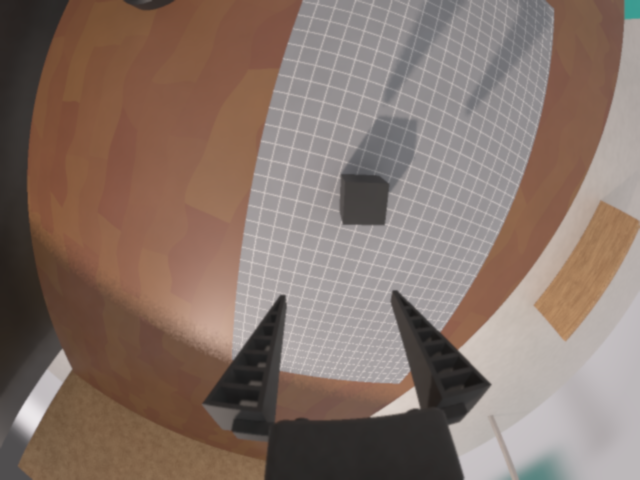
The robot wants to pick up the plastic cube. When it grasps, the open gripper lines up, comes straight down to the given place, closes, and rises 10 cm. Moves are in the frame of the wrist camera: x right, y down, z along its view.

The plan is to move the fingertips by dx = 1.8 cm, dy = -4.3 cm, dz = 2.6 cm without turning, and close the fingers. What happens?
The fingers miss it, and close on air.

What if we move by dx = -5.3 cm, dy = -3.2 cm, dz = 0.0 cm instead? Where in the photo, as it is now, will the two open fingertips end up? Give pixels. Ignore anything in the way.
[202, 244] and [301, 241]

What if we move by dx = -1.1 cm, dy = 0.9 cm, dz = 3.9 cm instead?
[278, 299] and [361, 297]

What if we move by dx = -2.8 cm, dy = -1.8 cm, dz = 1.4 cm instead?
[246, 266] and [342, 264]

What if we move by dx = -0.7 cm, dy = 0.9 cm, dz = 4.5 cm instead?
[285, 296] and [366, 294]
